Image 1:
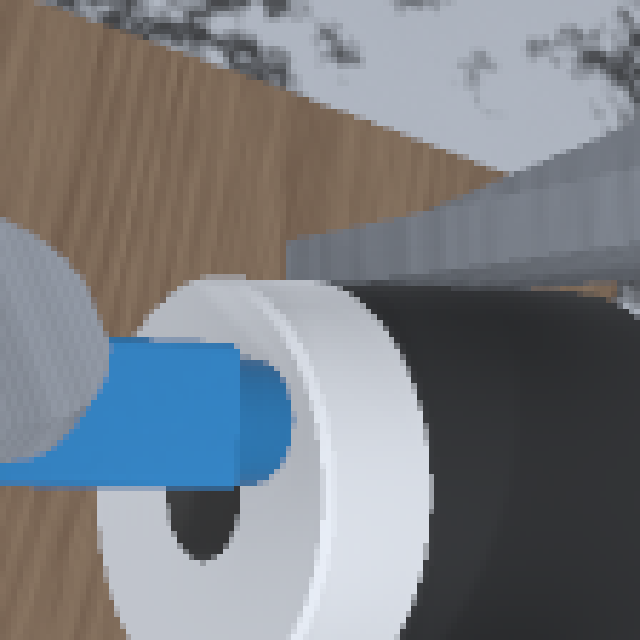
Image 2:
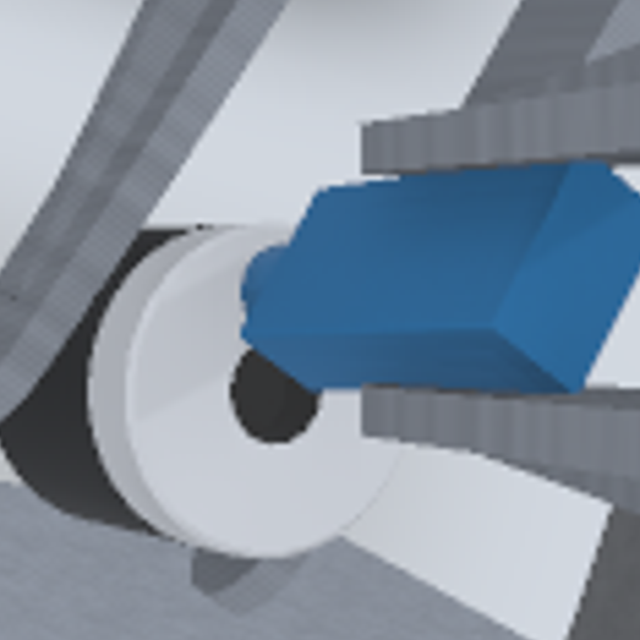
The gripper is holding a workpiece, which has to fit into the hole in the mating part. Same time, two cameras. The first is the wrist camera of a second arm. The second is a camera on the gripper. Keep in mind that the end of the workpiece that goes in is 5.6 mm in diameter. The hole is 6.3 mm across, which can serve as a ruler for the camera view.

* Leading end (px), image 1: [257, 422]
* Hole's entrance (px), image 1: [202, 493]
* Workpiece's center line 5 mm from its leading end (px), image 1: [169, 418]
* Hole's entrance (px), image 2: [276, 391]
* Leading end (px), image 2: [280, 292]
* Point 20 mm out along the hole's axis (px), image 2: [446, 406]
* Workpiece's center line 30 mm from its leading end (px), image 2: [551, 272]
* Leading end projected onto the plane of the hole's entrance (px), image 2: [278, 292]
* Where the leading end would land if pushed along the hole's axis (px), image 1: [262, 422]

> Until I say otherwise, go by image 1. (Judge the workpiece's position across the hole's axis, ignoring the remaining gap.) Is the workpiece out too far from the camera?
No

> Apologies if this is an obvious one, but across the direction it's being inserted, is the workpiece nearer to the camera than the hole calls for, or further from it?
nearer

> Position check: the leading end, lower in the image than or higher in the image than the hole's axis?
Higher

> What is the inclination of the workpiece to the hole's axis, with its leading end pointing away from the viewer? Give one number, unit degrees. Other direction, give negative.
2

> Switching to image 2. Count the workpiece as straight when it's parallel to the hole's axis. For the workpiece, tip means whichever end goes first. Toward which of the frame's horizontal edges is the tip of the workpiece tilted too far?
Toward the bottom edge
